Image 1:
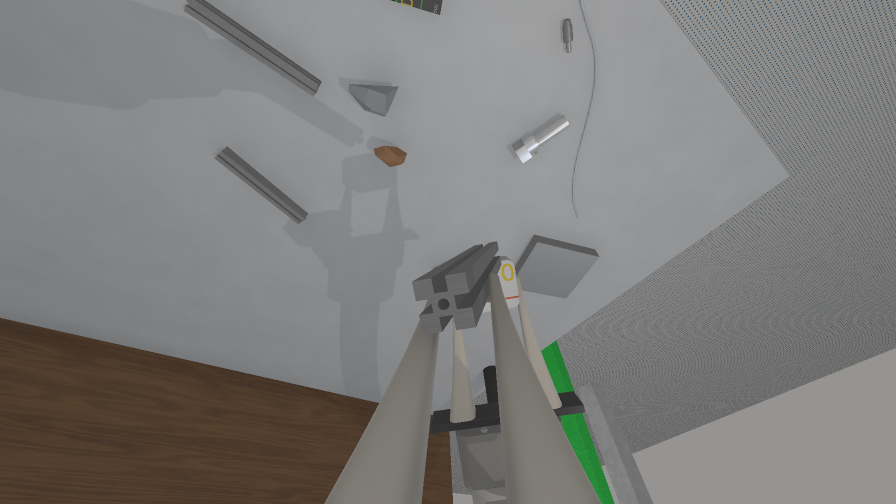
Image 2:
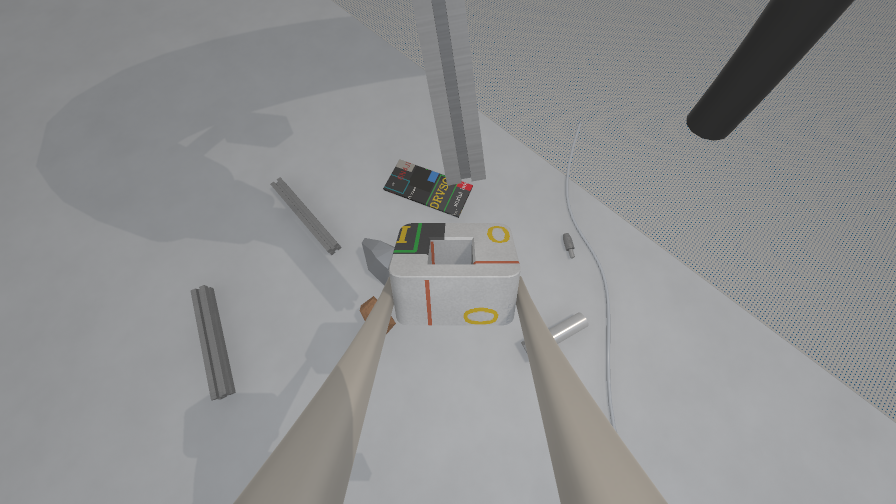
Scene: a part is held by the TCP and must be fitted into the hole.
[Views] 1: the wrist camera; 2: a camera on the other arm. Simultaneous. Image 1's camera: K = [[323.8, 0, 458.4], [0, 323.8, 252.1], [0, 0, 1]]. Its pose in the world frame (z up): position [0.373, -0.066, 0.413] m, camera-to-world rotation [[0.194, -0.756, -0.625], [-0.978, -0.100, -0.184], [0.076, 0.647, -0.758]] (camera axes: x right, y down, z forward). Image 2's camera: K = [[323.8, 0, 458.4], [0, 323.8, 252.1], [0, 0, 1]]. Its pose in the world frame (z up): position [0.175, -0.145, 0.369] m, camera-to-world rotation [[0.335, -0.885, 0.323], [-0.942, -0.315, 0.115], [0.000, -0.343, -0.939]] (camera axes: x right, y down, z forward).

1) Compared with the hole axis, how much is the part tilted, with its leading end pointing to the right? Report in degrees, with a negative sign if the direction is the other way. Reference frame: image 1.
9
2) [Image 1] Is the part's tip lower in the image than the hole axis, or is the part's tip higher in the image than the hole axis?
higher
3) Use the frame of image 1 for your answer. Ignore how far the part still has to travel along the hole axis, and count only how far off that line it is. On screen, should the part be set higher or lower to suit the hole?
lower
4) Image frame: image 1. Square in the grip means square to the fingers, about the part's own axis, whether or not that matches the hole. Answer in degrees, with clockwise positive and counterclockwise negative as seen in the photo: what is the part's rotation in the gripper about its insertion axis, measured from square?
-11°
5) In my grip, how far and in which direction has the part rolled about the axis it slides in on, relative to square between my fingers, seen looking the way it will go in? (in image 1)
11° counterclockwise
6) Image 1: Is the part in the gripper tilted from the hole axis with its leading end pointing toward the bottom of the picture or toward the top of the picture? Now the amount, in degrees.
0 degrees
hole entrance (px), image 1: [484, 291]
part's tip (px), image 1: [487, 254]
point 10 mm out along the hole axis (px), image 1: [485, 294]
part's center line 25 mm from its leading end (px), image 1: [483, 259]
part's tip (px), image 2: [465, 175]
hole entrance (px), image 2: [450, 249]
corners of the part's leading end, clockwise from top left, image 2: [447, 172], [482, 166], [486, 179], [447, 185]
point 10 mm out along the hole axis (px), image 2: [450, 226]
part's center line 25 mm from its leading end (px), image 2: [455, 108]
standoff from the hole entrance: 17 mm
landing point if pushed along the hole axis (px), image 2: [465, 213]
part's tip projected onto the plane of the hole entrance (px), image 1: [486, 251]
